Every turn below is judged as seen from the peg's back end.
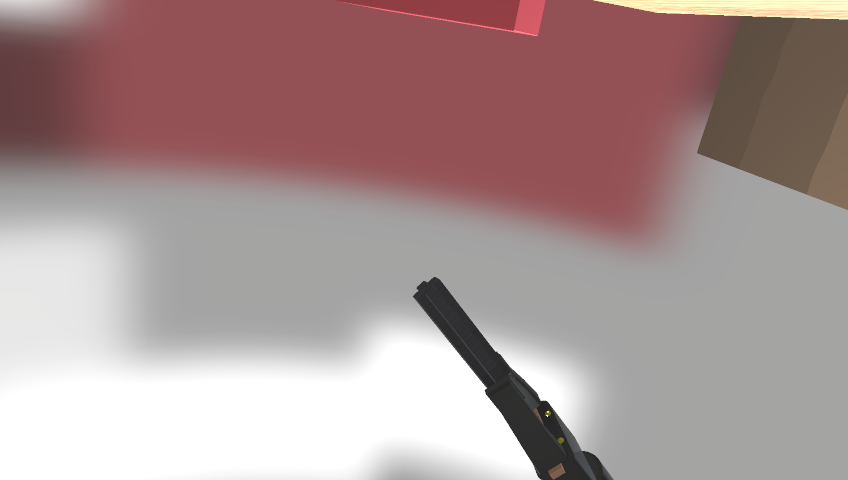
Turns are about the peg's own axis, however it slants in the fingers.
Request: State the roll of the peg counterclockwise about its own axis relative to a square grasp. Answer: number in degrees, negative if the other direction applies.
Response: -19
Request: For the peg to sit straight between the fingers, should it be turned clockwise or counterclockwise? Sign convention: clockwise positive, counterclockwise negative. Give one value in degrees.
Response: -19
